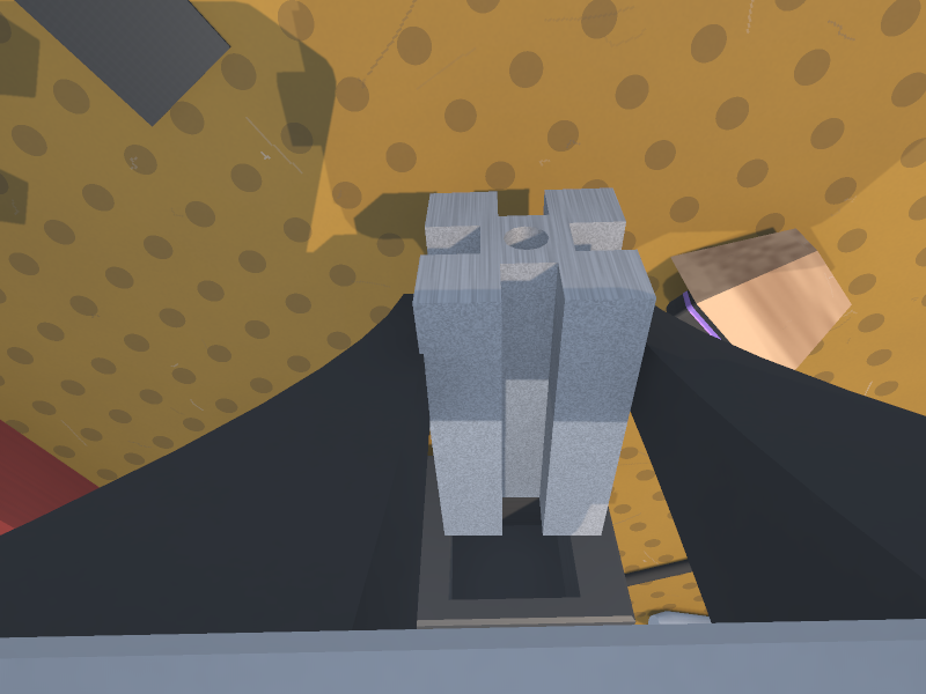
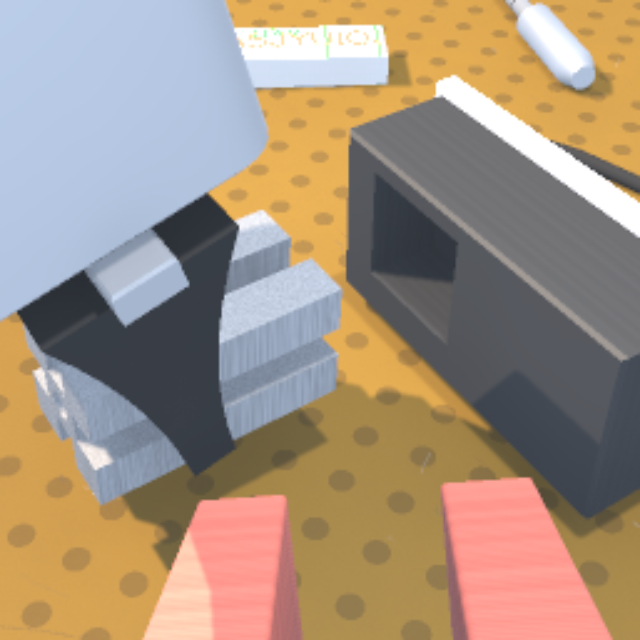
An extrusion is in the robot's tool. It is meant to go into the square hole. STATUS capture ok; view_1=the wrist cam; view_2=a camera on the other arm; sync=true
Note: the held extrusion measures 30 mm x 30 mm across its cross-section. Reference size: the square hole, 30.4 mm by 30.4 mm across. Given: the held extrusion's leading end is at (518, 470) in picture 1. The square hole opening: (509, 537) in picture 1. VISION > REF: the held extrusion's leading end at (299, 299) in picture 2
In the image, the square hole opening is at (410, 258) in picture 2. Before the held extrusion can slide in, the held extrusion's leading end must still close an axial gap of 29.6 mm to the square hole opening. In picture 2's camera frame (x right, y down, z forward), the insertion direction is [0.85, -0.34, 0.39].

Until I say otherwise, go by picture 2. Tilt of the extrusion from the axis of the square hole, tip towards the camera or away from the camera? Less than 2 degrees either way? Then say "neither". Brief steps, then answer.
If it were straight, the extrusion would be seen about 67° from end-on
It's seen about 66° from end-on
Its back end leans 67 - 66 = 1° towards the camera, so its tip points away from the camera
Answer: neither

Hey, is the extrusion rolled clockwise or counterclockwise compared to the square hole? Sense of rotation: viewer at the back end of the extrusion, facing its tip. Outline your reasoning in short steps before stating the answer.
Across its tip, its midline runs from (263, 261) to (339, 341)
Matched to the square hole, that would run from (263, 262) to (339, 339)
So it's rolled about 2° clockwise
Answer: Clockwise

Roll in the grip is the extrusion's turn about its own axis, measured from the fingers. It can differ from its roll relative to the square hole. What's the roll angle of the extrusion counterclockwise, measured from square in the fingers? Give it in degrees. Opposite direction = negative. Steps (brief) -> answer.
Across its tip, its midline runs from (263, 261) to (339, 341)
Square in the fingers, that would run from (263, 262) to (339, 339)
So it's rolled about 2° clockwise
Answer: -2
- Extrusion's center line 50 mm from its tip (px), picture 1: (524, 275)
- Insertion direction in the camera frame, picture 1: [0.02, 0.76, 0.66]
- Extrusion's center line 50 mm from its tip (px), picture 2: (90, 392)
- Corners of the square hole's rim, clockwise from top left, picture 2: (375, 172), (457, 242), (446, 345), (370, 272)
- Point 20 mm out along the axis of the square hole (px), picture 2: (338, 290)
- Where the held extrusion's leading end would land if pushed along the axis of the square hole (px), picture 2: (408, 252)
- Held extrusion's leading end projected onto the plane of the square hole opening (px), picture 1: (513, 542)
